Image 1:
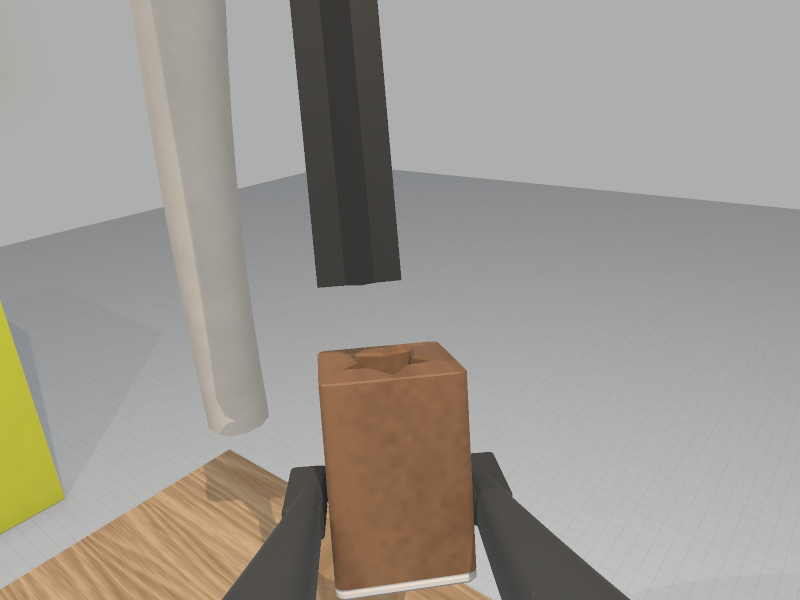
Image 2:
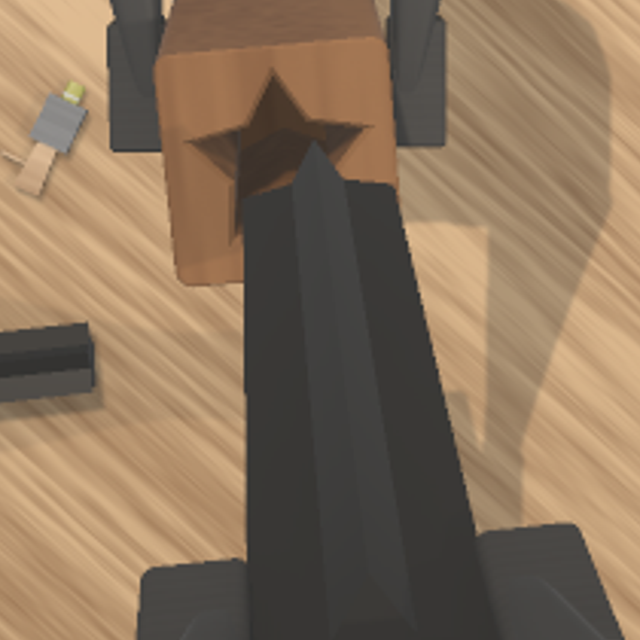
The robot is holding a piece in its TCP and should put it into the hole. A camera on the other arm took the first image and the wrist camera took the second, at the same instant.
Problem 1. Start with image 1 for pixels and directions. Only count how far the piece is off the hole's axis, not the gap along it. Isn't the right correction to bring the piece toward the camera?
Yes
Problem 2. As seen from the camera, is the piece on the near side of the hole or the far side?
far
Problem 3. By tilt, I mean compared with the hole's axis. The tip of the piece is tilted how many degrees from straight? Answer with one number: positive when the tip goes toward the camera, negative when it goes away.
+4°
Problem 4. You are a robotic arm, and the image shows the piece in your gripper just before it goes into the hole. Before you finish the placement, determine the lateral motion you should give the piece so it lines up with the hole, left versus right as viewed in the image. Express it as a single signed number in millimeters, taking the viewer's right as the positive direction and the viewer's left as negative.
+5.2 mm
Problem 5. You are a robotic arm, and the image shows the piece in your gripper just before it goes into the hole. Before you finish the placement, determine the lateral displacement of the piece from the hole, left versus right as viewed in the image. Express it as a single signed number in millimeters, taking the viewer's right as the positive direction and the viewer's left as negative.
-5.2 mm
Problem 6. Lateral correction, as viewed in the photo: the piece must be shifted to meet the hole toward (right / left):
Right
